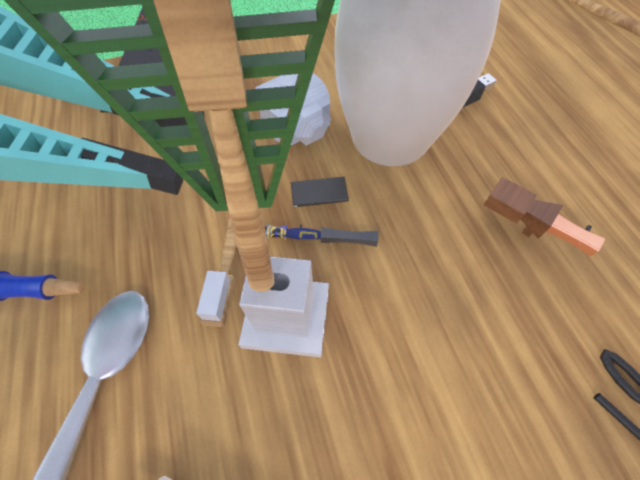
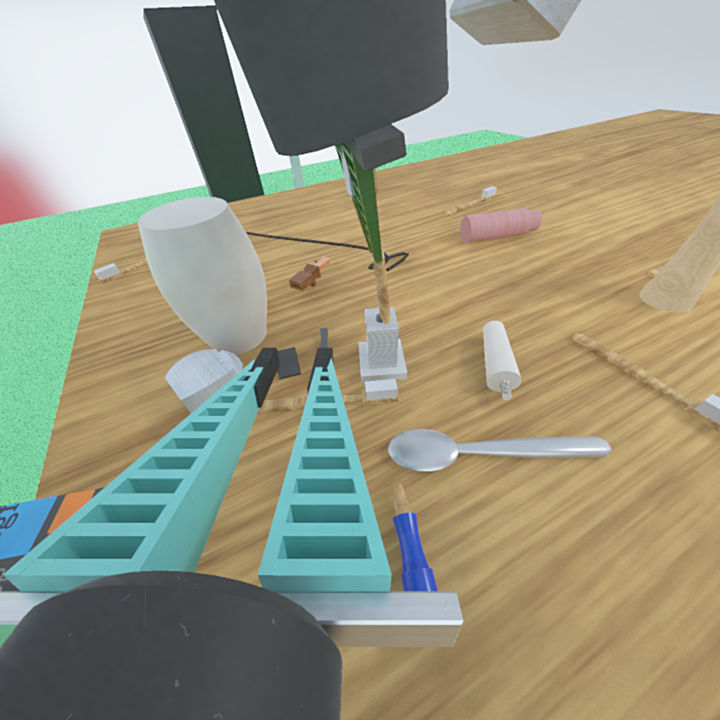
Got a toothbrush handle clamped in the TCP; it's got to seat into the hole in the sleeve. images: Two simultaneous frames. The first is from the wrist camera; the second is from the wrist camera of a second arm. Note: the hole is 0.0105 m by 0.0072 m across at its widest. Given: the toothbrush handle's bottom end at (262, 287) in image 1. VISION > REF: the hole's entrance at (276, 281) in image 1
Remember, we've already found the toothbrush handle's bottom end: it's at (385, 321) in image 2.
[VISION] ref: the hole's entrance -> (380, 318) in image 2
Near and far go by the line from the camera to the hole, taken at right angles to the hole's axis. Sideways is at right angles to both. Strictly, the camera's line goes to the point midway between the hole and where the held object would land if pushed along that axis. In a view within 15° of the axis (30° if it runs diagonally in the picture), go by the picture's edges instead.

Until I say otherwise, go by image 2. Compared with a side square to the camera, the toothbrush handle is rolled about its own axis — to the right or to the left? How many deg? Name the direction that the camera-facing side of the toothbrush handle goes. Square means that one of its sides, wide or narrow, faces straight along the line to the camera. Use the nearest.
Can't tell exactly from this view: probably between 1° right and 30° right. I'd look again from closer, or from another side.
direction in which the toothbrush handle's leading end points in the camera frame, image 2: [0.15, 0.71, 0.69]
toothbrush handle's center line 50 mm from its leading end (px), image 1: (242, 202)

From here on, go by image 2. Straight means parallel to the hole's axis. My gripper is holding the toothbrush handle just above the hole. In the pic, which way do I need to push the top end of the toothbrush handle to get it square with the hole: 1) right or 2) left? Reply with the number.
1

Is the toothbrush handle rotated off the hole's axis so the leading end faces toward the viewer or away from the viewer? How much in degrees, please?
toward, 1°
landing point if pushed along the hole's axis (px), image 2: (385, 321)

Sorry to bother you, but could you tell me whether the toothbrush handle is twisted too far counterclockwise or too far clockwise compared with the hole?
Counterclockwise

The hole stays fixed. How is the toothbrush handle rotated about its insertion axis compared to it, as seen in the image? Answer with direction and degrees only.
counterclockwise 15 degrees
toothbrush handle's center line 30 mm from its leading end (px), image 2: (381, 282)
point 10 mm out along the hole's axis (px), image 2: (380, 306)
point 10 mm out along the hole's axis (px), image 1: (272, 270)

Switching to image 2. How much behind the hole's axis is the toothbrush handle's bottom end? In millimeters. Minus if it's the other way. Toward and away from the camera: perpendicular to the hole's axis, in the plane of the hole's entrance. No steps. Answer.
-4

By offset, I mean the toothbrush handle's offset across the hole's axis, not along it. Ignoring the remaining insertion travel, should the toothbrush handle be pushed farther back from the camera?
Yes.
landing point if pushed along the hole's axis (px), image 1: (263, 287)

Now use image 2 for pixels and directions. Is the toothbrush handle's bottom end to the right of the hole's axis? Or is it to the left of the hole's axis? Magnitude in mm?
right, 3 mm

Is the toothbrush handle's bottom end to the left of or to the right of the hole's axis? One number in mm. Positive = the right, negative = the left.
3
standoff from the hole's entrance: 0 mm

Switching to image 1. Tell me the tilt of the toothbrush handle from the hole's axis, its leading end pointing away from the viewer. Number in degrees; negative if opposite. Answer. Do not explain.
-4
